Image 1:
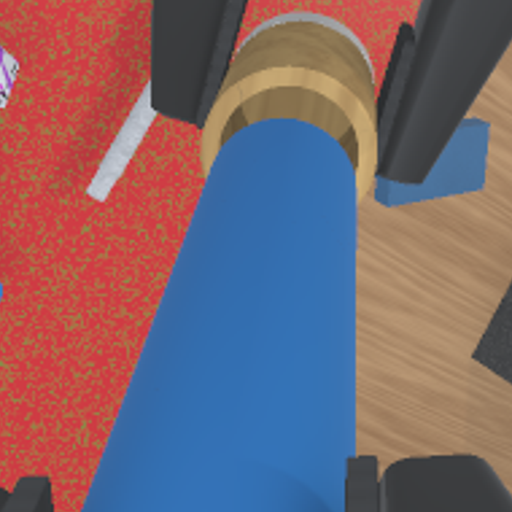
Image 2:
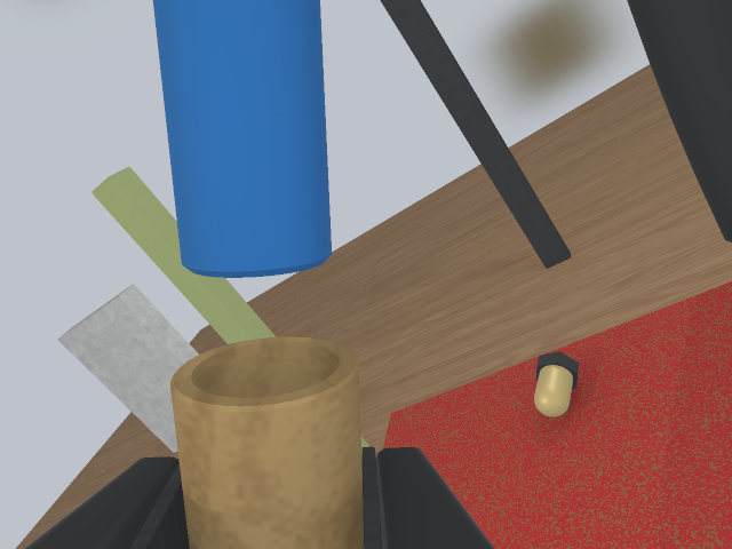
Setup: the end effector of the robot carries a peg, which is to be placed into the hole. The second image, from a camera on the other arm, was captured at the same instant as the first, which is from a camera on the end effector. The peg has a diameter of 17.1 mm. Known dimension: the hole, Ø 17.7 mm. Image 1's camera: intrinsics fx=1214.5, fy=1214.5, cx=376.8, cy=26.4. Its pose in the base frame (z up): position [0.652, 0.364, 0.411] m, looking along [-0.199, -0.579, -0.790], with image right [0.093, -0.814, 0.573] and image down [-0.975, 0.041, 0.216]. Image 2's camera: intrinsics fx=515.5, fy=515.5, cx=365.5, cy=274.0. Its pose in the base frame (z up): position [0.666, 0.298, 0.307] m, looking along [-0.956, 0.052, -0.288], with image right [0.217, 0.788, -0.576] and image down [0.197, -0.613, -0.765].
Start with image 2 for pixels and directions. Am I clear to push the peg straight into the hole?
Yes. It's lined up and straight, so guide it straight in.
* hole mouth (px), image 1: (288, 153)
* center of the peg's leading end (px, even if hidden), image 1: (282, 187)
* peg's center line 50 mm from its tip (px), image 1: (242, 405)
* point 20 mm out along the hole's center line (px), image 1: (278, 208)
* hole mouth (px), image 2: (267, 365)
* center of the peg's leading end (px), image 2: (259, 263)
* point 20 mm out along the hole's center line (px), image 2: (254, 201)
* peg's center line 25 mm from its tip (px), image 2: (241, 34)
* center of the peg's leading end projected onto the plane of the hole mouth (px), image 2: (267, 365)
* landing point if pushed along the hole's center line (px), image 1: (288, 153)
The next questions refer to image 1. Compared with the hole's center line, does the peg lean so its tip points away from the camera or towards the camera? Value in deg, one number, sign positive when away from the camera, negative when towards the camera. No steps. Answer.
0
